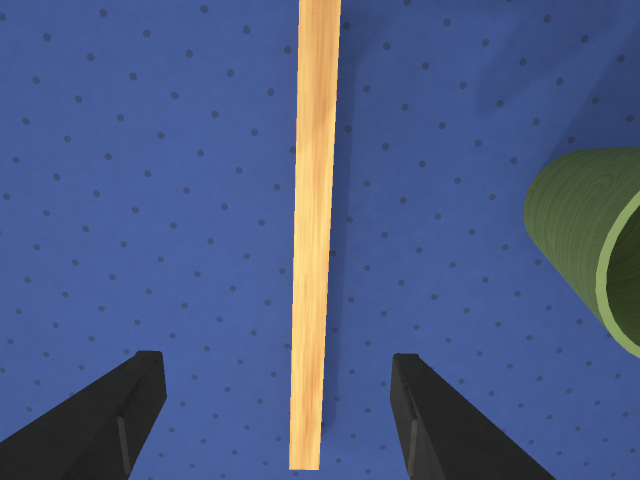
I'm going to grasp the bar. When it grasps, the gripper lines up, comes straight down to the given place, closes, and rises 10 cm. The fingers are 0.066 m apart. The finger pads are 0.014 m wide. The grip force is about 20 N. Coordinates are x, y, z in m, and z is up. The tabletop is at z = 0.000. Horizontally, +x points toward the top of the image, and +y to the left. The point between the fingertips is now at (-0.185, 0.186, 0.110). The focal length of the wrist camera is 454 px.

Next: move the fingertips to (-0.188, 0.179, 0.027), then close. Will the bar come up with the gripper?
No
